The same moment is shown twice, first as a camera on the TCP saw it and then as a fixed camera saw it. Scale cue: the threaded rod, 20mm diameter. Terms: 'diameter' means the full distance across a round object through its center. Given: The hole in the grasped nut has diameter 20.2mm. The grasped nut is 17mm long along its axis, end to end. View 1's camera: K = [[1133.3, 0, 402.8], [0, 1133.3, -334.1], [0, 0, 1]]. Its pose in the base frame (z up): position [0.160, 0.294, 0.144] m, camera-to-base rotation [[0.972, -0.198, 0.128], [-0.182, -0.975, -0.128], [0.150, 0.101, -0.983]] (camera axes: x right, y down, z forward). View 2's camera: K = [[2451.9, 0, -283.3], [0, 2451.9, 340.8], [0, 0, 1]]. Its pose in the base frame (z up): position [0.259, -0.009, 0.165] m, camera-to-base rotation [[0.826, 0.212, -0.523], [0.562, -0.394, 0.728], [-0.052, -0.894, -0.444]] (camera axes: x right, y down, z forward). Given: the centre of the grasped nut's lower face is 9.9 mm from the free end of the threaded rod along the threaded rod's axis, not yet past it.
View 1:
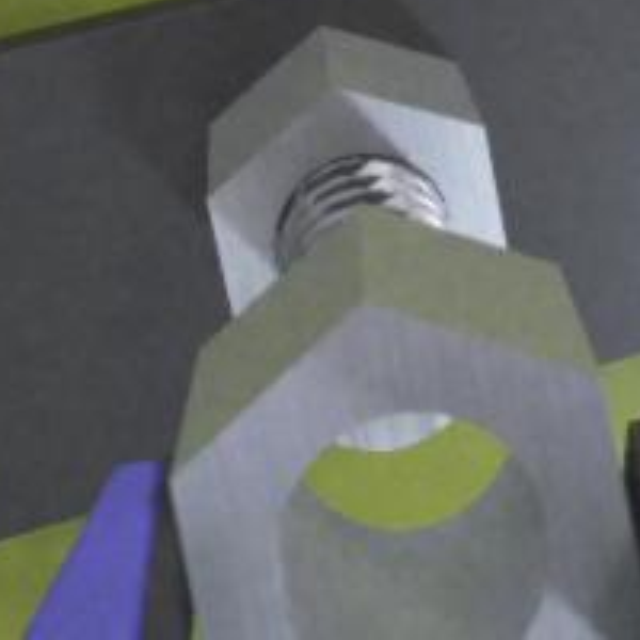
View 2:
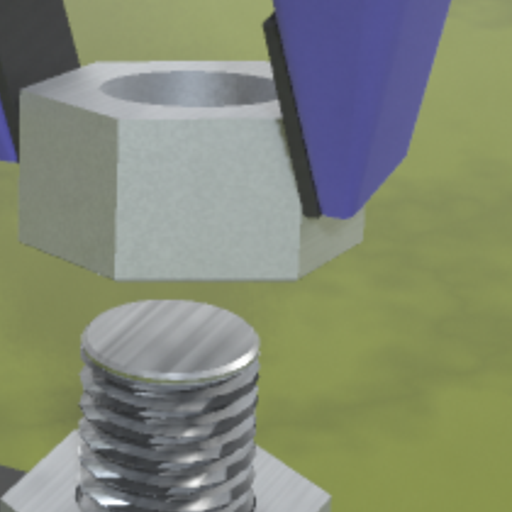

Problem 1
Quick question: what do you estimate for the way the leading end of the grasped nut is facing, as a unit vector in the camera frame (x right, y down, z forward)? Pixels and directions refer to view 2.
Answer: [0.02, 0.96, 0.29]
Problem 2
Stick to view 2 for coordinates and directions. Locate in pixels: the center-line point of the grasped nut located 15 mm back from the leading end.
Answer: (194, 106)
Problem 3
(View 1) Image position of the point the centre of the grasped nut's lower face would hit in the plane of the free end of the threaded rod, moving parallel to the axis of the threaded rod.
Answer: (386, 333)
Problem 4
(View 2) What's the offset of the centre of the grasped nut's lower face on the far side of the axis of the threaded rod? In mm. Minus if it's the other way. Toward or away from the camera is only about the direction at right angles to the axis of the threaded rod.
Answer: 2.7
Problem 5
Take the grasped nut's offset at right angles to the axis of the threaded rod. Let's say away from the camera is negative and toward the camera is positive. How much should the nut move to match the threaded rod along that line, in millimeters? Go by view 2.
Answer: +2.7 mm
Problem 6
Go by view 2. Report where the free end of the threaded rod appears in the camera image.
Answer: (170, 335)
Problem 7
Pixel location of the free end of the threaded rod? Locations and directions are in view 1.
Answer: (387, 363)
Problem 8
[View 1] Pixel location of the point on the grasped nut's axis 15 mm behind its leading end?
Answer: (411, 535)
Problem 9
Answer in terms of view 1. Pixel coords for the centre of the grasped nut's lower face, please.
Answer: (401, 410)
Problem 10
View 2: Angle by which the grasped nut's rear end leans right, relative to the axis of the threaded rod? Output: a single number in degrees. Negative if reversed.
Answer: 0
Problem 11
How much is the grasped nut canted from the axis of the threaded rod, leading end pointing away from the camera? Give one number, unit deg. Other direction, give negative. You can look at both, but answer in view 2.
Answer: -10
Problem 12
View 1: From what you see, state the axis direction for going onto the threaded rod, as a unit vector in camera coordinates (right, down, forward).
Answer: [-0.15, -0.10, 0.98]
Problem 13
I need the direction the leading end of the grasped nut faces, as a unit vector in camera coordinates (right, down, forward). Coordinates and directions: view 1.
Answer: [-0.05, 0.04, 1.00]
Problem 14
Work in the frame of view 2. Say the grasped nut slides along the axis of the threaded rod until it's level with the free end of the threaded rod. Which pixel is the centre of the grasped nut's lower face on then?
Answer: (186, 325)
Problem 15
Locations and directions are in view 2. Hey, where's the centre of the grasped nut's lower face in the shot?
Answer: (189, 243)
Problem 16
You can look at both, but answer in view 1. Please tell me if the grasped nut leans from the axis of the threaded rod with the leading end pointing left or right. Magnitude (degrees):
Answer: right, 4°
